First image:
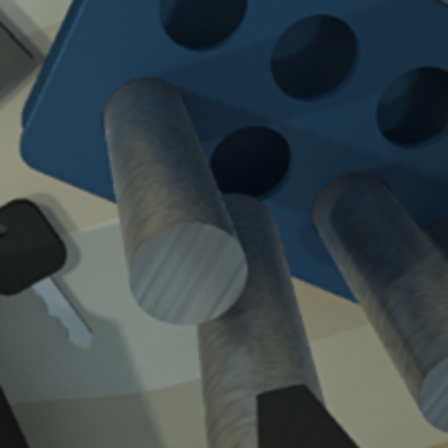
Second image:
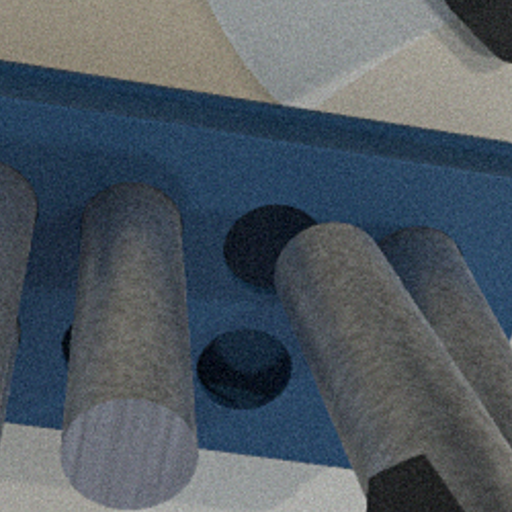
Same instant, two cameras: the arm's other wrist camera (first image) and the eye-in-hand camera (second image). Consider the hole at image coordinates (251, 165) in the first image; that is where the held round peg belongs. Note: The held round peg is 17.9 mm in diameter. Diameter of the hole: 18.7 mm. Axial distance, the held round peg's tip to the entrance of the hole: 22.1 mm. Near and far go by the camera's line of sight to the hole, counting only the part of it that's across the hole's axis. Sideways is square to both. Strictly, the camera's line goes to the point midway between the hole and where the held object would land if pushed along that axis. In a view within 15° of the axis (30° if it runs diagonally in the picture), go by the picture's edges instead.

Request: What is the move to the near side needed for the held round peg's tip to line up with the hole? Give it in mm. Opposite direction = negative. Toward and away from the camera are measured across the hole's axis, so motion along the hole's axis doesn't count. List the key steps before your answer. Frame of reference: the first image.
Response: The first image: leading end at [232, 233], hole at [251, 165]
The second image: leading end at [328, 272], hole at [274, 250]
Let g be the gap along the axis, d the offset away from the first image's camera, and s the offset to the right in the first image
s ≈ -9.4 mm
In the first image it looks 10.6 mm out along the axis: 0.44 g + 0.89 d + 0.05 s = 10.6
In the second image it looks 5.6 mm out along the axis: 0.47 g - 0.79 d + 0.4 s = 5.6
Solving: g = 22.3 mm, d = 1.4 mm
Final answer: 1.4
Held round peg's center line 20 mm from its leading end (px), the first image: [241, 285]
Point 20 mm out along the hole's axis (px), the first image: [270, 204]
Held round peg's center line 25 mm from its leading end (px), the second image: [368, 347]
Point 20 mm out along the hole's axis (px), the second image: [286, 304]
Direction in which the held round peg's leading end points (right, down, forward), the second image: [-0.09, -0.43, 0.90]
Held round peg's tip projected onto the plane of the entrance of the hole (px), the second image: [310, 214]
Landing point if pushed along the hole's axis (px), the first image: [214, 187]
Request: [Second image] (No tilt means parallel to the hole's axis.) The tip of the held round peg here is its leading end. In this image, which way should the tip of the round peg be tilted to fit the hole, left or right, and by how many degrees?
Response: Right, 5 degrees
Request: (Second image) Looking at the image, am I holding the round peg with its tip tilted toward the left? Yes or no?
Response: Yes
